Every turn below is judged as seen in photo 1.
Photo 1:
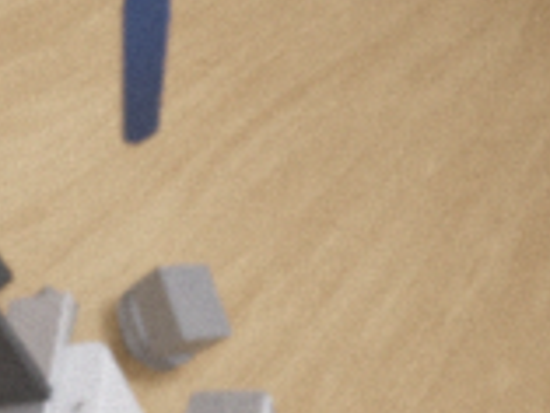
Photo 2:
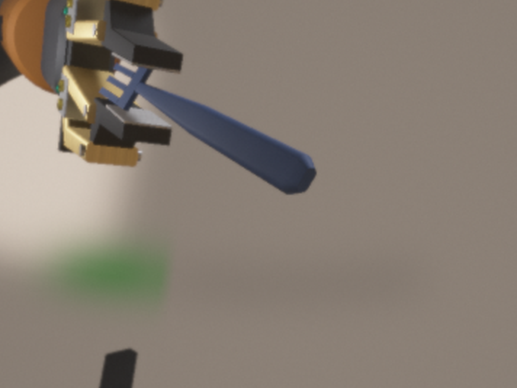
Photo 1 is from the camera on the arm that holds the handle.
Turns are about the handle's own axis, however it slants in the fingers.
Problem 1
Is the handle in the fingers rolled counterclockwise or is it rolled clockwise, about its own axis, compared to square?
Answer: Counterclockwise
